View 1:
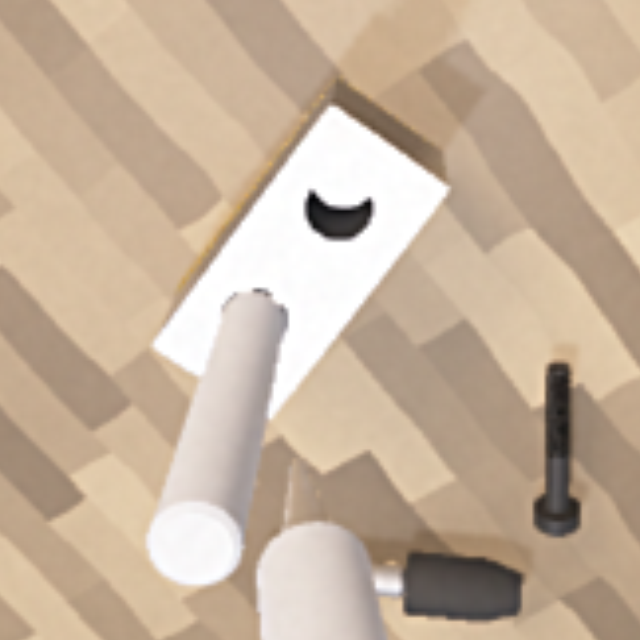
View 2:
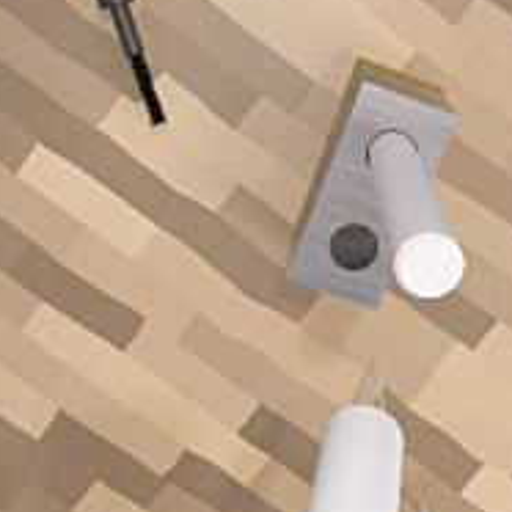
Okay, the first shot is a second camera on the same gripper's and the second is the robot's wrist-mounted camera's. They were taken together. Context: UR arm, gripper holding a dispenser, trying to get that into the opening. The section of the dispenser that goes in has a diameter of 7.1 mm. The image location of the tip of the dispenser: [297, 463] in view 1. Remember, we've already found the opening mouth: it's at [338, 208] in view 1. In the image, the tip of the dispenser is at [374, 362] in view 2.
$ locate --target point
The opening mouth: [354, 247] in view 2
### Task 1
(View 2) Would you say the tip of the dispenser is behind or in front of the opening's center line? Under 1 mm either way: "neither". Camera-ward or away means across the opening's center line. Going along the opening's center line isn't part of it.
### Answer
in front
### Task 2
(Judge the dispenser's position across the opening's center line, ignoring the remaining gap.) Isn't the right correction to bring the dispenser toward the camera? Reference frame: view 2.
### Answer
No
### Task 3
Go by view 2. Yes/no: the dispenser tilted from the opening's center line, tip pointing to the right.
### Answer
yes
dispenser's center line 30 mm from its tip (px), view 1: [320, 615]
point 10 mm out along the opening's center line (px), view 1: [336, 227]
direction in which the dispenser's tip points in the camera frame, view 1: [-0.14, -0.28, 0.95]
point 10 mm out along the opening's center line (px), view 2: [356, 262]
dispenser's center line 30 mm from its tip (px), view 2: [358, 470]
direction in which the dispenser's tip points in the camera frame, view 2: [0.13, -0.30, 0.94]
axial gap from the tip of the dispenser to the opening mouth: 75.3 mm
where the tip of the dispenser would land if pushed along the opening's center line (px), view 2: [353, 217]
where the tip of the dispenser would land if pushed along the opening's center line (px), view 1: [328, 250]
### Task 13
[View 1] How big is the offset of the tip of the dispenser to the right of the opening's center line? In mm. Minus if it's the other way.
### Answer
-0.7
